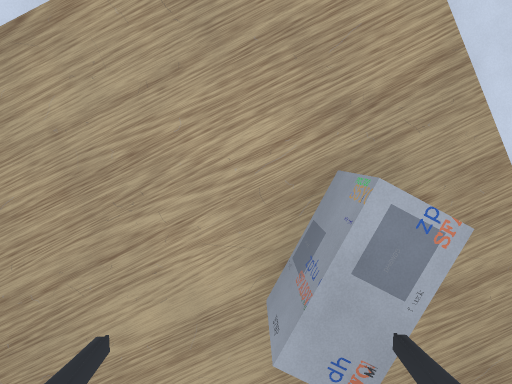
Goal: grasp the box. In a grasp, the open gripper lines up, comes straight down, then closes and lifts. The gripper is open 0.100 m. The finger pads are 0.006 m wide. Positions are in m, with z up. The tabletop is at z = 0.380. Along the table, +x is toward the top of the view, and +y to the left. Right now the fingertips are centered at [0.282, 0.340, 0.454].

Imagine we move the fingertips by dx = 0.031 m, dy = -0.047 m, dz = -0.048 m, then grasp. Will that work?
Yes.

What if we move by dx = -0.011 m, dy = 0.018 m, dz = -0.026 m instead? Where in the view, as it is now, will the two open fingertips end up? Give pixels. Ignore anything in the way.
[94, 332] and [324, 331]

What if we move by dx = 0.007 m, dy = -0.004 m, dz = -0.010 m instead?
[129, 309] and [391, 308]

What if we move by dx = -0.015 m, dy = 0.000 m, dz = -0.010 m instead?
[122, 363] and [379, 361]

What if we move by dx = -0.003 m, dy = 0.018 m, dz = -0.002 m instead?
[62, 348] and [341, 346]

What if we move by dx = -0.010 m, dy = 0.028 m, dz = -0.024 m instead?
[70, 332] and [303, 331]
